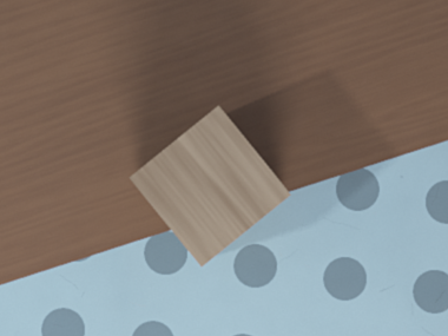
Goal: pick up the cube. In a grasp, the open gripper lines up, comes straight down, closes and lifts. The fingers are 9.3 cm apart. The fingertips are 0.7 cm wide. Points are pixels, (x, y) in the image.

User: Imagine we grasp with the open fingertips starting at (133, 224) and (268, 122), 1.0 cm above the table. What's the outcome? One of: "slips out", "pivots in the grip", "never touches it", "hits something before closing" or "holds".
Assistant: holds
